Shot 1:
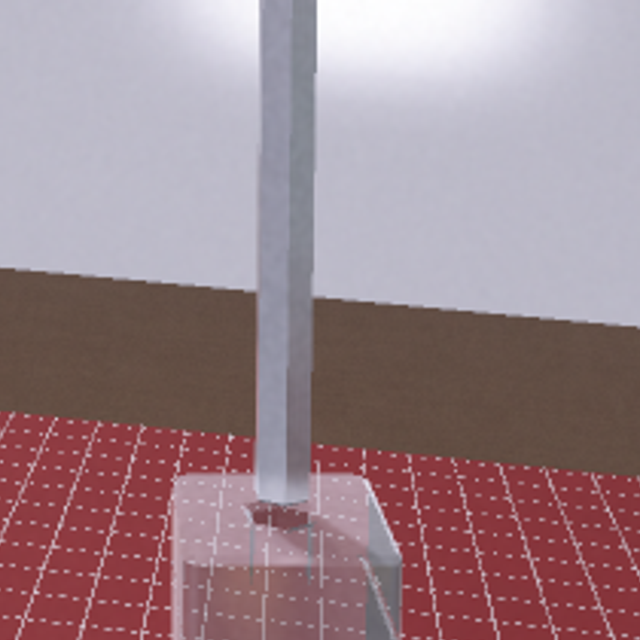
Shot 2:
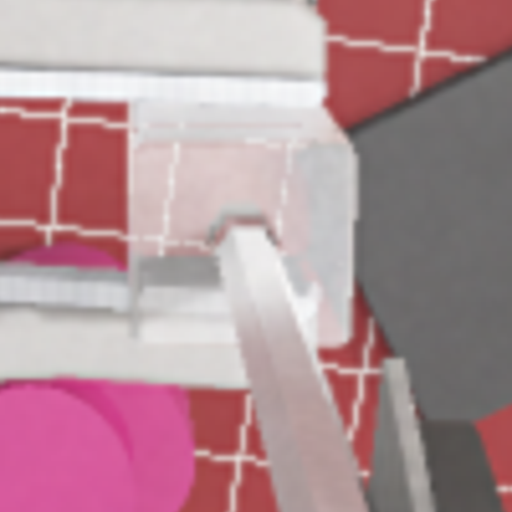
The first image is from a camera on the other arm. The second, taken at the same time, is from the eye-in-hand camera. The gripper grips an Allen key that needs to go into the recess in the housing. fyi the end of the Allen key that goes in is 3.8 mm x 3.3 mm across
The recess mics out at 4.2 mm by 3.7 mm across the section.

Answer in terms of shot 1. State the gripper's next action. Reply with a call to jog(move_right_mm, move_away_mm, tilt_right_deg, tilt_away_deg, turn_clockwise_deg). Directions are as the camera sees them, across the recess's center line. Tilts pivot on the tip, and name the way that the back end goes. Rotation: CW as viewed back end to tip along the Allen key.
jog(0.0, -0.1, 0, 0, 0)
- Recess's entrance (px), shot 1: (281, 513)
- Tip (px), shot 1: (281, 496)
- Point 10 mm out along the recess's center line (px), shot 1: (284, 360)
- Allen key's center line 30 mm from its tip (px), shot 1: (287, 25)
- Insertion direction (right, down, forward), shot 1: [0.00, 0.99, 0.14]
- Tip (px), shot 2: (246, 251)
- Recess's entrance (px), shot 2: (243, 247)
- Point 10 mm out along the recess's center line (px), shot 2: (256, 288)
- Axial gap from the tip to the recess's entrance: 1.0 mm
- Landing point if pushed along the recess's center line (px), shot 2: (244, 247)
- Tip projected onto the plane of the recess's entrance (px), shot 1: (281, 512)
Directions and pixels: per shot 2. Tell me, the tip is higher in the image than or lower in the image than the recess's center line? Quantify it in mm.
0.0 mm
